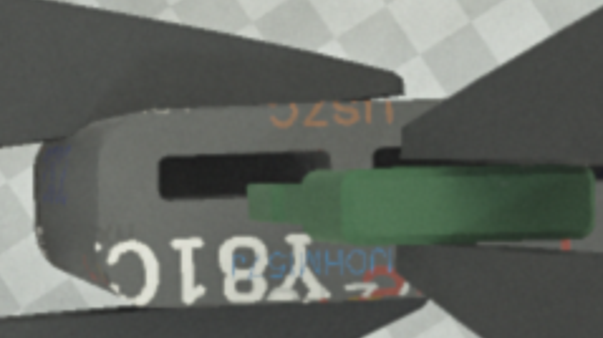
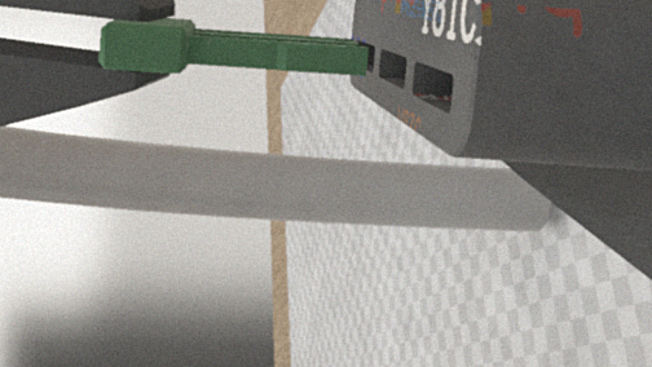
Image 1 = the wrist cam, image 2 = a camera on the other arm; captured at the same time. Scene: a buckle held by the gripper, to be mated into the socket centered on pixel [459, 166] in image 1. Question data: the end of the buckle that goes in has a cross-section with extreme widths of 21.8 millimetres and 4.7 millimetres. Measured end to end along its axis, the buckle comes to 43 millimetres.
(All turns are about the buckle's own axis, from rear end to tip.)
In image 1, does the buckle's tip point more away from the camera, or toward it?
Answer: Away
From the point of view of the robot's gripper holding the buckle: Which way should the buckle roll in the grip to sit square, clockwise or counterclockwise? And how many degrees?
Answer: Clockwise, 4°
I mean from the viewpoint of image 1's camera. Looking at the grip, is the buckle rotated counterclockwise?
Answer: Yes
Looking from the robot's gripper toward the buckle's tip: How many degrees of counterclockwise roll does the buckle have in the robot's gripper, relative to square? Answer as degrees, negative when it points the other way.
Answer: 4
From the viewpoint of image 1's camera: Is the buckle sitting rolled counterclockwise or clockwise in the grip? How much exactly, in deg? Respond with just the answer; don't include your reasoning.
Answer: Counterclockwise, 4°
